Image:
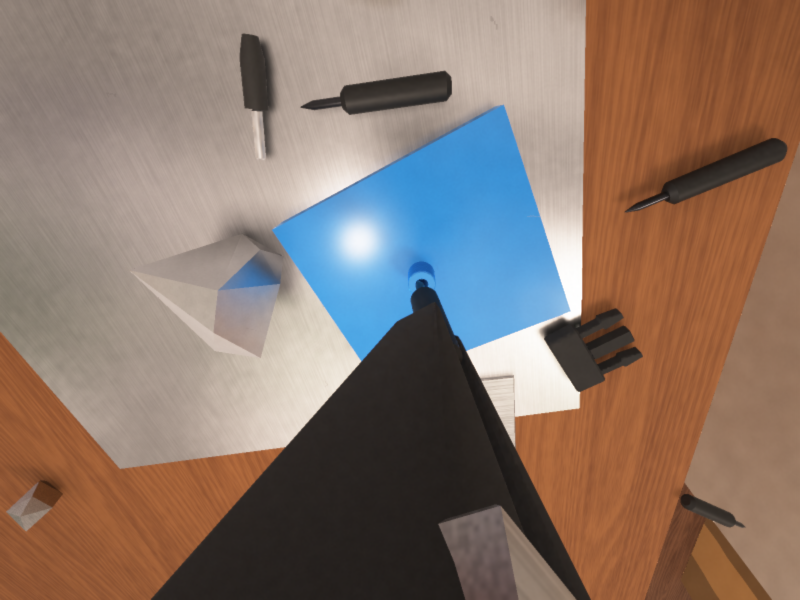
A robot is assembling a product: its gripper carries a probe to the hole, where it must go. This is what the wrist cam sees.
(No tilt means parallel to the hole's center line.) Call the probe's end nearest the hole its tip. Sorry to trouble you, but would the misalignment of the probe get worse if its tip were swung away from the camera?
Yes
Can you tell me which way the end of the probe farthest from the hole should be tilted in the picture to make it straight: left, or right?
Left
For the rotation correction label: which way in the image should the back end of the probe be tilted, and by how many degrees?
Left, 6°
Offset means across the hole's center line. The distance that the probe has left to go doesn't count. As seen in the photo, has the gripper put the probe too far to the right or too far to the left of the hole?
It has put it too far to the left.
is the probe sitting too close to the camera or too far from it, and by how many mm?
too close to the camera, 3.4 mm
